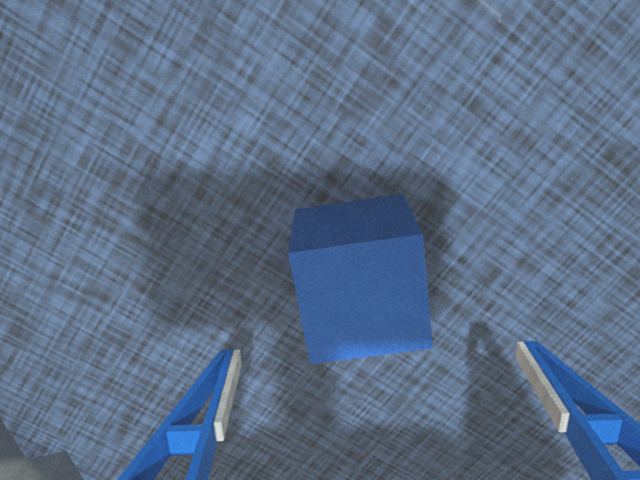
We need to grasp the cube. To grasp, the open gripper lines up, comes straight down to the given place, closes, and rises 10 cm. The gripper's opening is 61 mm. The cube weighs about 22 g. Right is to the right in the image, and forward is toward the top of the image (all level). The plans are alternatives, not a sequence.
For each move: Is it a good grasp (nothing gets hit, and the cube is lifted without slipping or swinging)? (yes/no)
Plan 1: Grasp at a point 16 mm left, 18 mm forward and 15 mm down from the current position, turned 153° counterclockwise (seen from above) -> no
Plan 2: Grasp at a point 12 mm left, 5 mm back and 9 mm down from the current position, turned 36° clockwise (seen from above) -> no
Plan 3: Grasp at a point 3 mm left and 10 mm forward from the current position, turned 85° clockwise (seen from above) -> no
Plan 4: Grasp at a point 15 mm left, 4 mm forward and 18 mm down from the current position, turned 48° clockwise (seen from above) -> no
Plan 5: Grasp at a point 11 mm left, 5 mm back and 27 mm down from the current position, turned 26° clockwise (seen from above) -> no
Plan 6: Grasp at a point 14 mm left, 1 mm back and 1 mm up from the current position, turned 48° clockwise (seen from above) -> no
